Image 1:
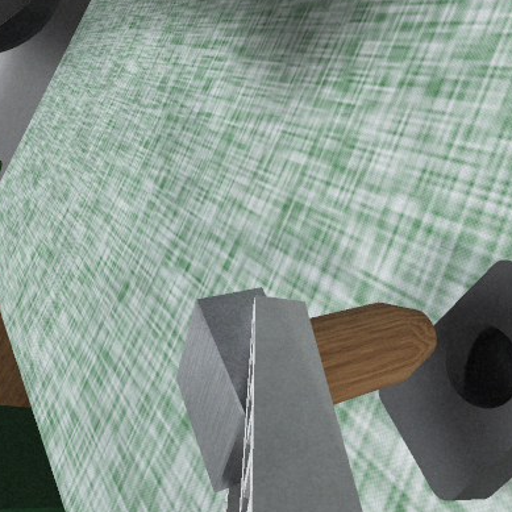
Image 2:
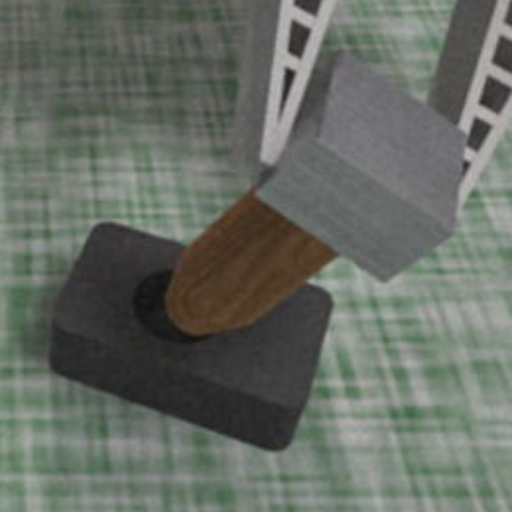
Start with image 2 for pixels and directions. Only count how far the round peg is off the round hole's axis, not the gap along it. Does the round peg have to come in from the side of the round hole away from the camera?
No

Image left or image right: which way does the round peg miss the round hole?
Image right

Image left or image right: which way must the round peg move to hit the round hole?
Image left

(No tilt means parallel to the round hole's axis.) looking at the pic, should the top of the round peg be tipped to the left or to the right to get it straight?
left
